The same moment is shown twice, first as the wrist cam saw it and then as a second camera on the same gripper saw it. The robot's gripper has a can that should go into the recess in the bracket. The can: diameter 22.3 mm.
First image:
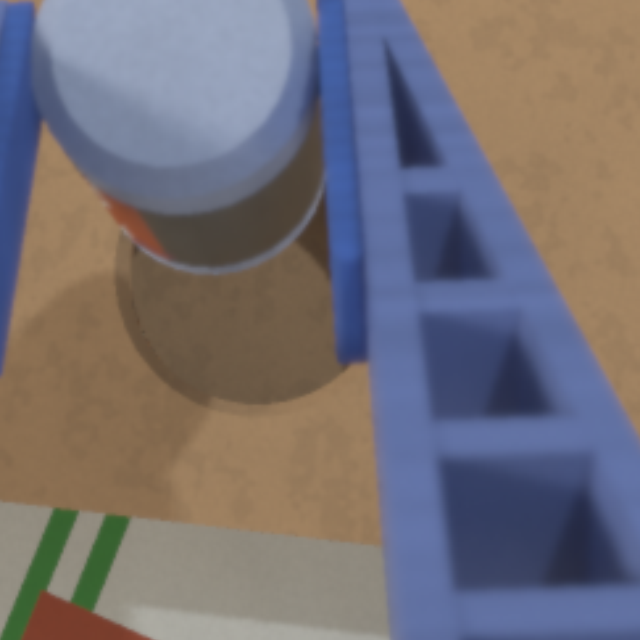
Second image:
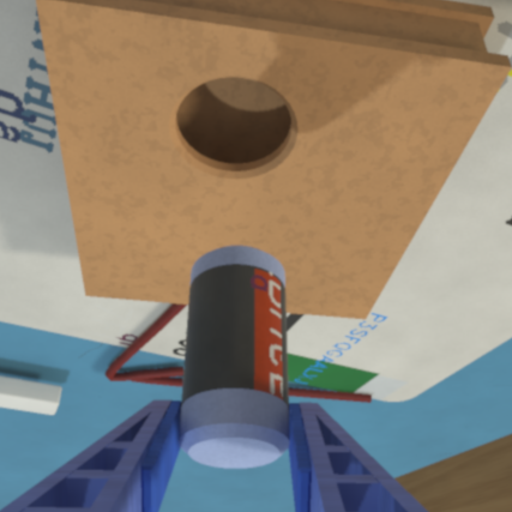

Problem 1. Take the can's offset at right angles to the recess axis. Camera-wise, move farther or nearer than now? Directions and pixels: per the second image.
Nearer
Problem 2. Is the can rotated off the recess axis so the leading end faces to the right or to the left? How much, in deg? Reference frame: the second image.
0 degrees
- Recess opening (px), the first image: (257, 268)
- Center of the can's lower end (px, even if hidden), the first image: (214, 163)
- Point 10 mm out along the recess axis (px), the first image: (252, 256)
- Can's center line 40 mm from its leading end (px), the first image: (177, 65)
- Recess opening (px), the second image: (233, 132)
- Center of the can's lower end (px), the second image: (238, 269)
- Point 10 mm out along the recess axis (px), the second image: (232, 158)
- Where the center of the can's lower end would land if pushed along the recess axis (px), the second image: (241, 145)
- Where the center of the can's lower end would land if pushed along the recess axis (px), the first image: (240, 231)
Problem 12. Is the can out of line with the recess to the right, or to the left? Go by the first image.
left
